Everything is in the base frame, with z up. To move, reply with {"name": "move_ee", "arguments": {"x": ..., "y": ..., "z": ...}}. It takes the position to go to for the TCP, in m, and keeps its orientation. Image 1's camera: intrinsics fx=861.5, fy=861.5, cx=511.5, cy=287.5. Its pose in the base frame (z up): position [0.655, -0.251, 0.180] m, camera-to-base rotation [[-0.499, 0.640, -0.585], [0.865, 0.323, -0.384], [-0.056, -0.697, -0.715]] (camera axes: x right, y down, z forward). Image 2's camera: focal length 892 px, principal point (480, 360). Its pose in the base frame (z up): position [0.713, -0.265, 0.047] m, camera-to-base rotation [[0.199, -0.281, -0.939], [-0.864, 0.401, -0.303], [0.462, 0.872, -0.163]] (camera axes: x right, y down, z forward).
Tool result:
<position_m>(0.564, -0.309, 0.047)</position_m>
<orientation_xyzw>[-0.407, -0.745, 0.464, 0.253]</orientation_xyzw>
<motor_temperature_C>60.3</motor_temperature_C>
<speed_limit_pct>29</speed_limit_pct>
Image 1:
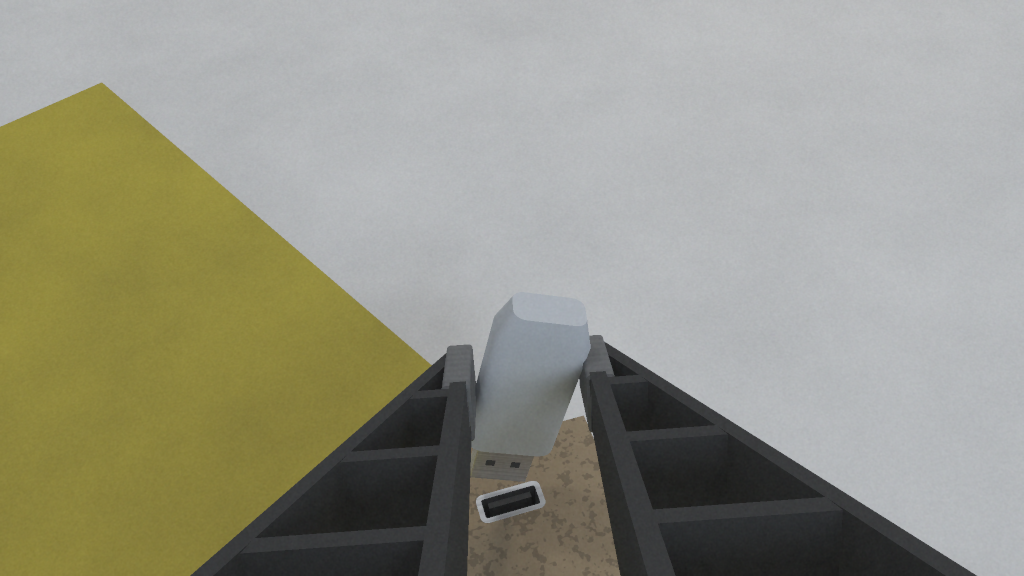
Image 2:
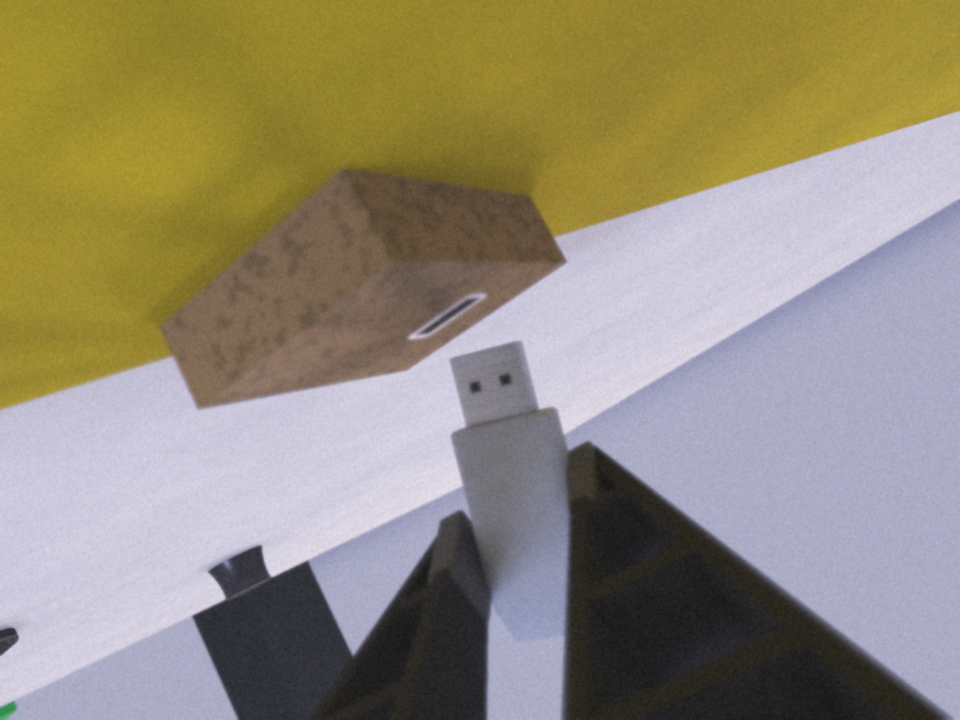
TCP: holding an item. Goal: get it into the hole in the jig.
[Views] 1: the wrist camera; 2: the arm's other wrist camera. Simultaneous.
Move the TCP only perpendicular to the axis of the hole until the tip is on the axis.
{"name": "move_ee", "arguments": {"x": 0.565, "y": -0.305, "z": 0.047}}
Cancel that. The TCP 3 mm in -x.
{"name": "move_ee", "arguments": {"x": 0.561, "y": -0.309, "z": 0.047}}
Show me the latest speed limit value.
29%
